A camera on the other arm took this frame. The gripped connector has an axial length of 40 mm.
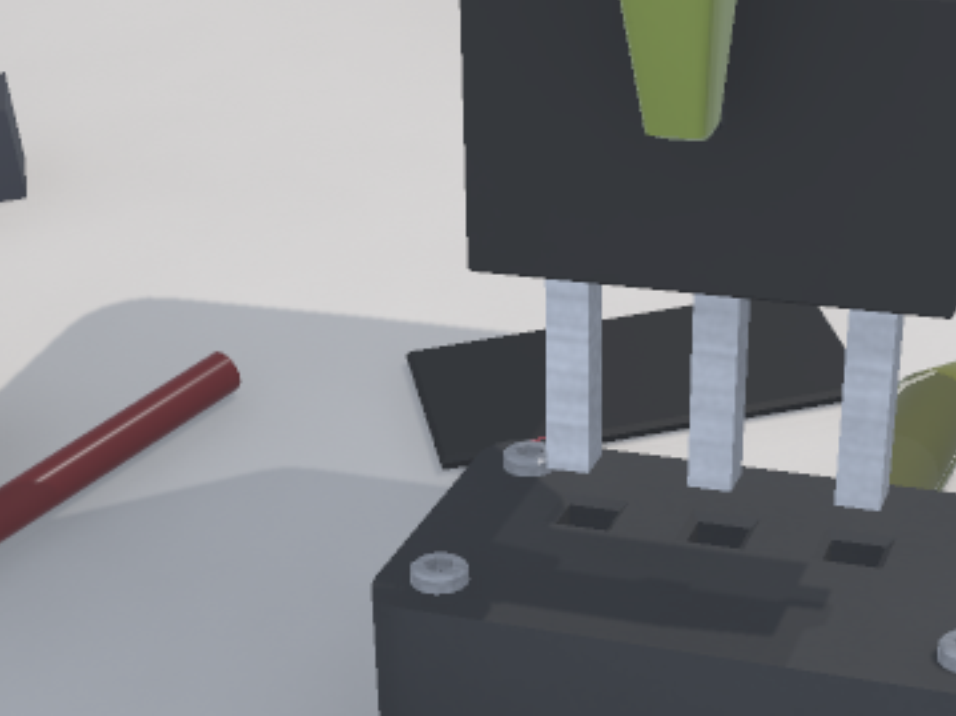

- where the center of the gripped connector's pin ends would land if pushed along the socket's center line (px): (710, 580)
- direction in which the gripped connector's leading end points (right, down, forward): [0.03, 0.83, 0.55]

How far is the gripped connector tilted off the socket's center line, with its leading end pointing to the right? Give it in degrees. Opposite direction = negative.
0
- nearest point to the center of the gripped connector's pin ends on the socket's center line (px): (721, 431)
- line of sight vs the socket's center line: 63°
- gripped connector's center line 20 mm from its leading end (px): (724, 240)
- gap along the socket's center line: 9.3 mm
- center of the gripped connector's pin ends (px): (714, 479)
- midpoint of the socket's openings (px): (717, 529)

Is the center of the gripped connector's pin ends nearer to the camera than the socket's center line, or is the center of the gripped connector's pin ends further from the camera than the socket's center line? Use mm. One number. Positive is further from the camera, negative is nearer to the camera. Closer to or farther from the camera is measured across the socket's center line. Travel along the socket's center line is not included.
-9.5

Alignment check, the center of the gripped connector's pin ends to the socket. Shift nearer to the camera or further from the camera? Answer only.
further
